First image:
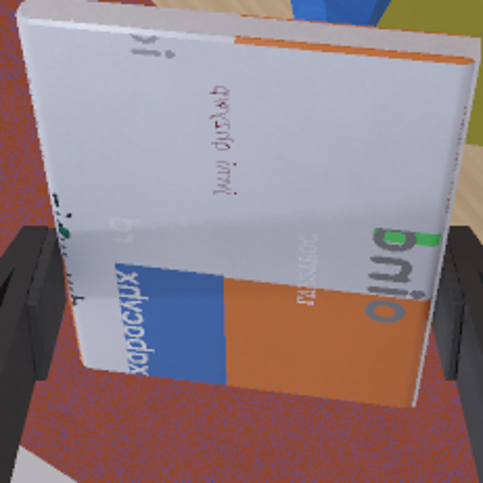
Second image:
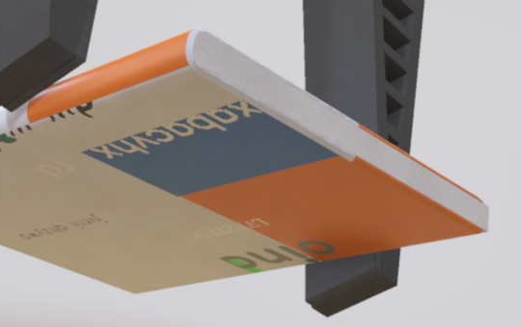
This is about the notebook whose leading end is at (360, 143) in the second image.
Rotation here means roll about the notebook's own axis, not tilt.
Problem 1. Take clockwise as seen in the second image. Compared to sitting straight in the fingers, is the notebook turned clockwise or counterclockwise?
counterclockwise
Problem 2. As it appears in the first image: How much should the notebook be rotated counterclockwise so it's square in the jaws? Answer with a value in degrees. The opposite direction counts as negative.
8.2
